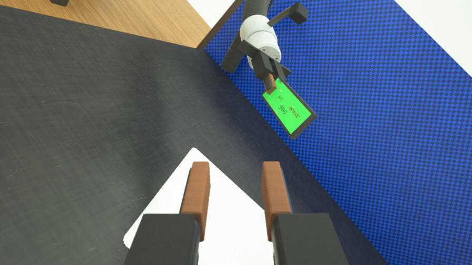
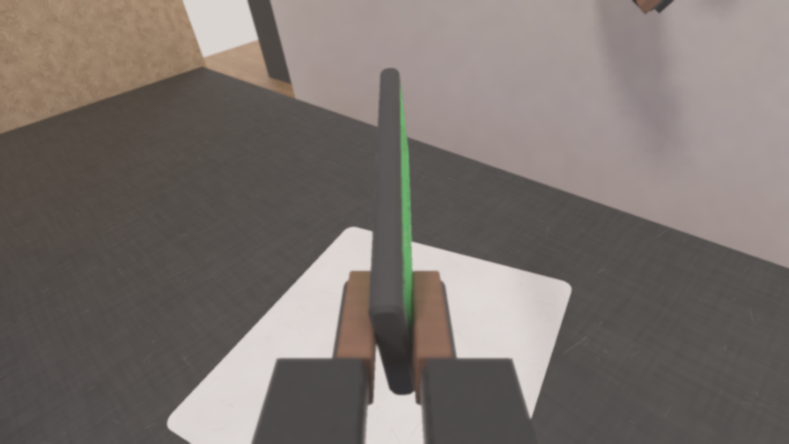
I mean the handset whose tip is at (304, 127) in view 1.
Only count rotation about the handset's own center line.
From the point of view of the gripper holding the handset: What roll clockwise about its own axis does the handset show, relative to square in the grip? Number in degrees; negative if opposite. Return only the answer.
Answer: -7
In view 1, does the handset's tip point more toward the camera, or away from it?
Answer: Toward
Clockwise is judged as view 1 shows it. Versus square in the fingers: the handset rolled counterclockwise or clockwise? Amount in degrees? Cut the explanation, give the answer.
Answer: 7° clockwise
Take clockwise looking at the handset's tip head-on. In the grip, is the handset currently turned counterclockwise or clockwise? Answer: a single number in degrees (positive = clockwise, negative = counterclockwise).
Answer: 7
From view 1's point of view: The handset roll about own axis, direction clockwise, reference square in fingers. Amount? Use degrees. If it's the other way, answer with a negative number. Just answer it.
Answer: 7
